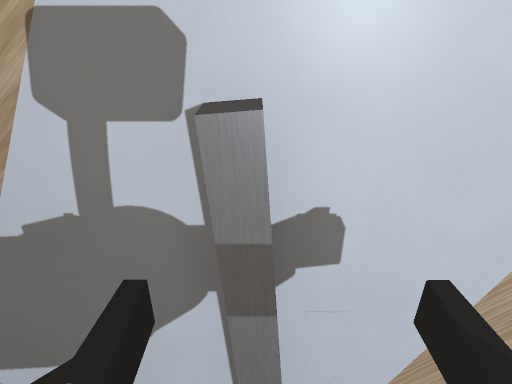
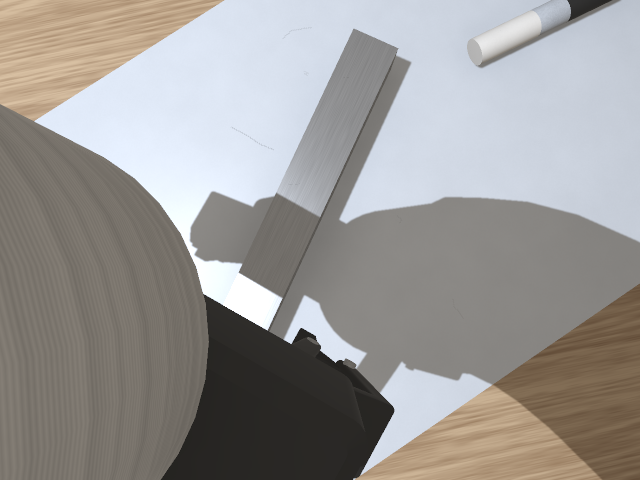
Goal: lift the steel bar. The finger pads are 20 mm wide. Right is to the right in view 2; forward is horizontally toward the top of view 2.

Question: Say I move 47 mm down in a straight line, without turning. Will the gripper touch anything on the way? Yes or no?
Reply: No
